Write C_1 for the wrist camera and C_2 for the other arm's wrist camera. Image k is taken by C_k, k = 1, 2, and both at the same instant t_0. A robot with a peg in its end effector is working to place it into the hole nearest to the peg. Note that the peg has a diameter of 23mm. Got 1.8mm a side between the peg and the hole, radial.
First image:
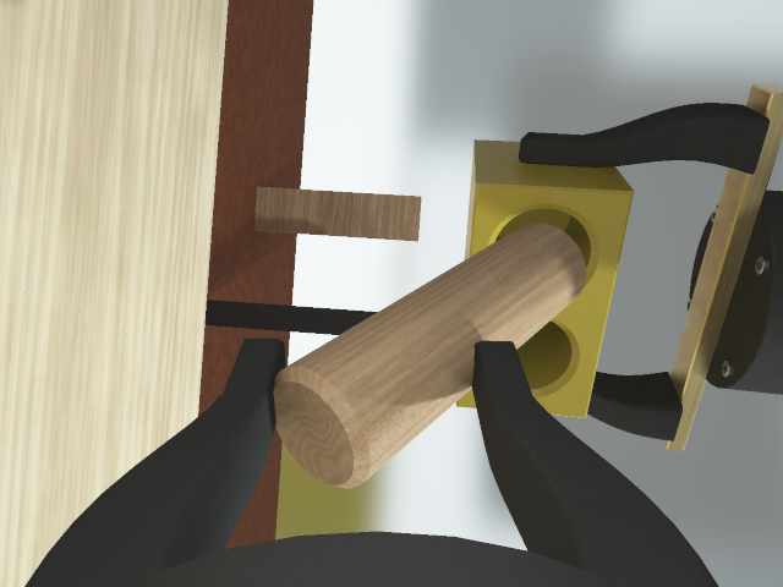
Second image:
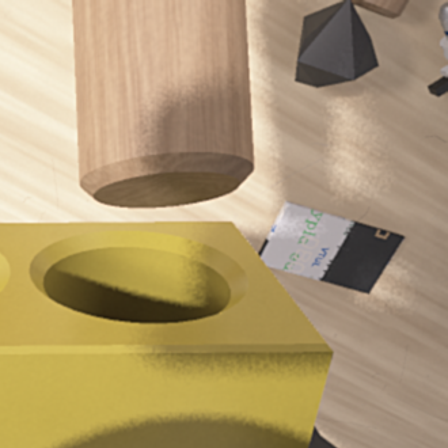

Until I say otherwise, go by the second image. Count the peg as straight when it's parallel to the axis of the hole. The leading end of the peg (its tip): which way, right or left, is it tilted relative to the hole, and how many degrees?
Right, 8.0°
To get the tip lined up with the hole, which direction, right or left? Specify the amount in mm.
Left, 3 mm
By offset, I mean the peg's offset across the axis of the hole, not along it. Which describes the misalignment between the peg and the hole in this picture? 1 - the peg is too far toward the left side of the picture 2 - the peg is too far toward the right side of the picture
2
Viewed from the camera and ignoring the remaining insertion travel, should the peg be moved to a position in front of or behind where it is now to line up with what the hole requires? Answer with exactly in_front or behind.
in_front
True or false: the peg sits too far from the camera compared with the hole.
True
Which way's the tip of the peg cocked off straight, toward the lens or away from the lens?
Toward
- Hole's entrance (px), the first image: (542, 256)
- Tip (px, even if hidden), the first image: (546, 263)
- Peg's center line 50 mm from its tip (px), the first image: (430, 347)
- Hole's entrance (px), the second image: (136, 270)
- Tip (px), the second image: (165, 191)
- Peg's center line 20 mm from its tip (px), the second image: (158, 47)
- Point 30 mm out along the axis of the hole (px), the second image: (156, 44)
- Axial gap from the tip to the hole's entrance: 11 mm
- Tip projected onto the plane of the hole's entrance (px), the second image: (156, 268)
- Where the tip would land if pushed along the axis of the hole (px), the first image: (541, 246)
